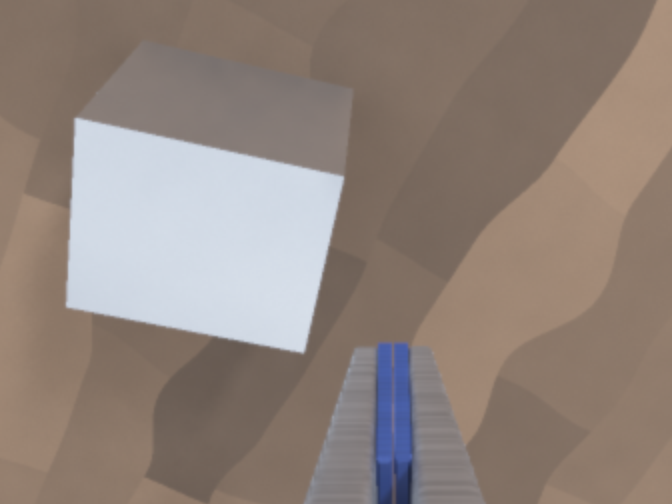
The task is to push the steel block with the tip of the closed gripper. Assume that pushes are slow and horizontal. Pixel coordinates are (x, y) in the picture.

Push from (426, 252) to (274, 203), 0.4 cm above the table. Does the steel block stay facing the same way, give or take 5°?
No
